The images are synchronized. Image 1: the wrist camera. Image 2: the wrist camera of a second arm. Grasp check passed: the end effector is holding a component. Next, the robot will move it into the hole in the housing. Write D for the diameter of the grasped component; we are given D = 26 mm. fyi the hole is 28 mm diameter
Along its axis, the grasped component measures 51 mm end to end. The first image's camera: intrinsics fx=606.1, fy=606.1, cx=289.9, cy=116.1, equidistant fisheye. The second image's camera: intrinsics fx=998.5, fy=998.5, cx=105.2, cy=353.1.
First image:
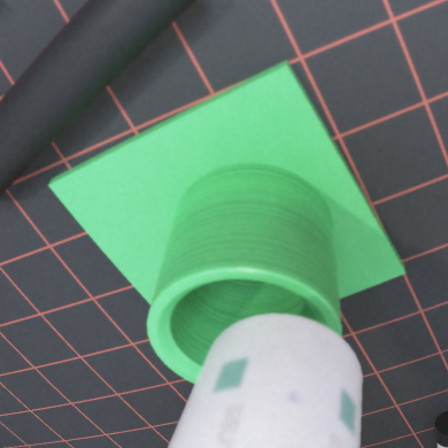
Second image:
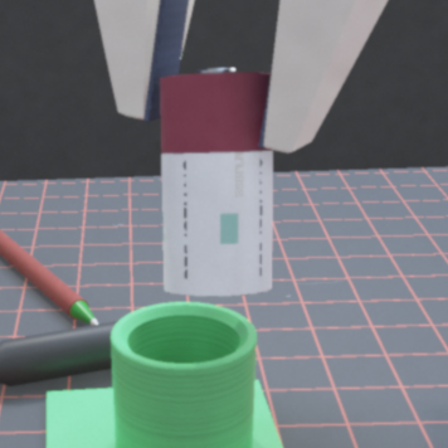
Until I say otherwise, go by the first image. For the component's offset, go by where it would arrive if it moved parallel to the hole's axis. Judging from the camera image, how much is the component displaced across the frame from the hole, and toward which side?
7 mm toward the right
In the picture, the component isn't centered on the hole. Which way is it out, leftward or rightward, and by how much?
Rightward, 7 mm
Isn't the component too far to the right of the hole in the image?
Yes
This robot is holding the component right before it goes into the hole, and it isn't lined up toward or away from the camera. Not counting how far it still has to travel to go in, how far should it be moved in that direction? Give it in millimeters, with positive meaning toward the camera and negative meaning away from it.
-4 mm
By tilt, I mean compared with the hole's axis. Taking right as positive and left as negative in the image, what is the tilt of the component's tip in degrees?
7°
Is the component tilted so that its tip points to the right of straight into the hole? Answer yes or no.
yes
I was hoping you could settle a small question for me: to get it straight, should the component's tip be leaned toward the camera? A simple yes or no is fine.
Yes
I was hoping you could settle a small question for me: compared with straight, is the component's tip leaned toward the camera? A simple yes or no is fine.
No
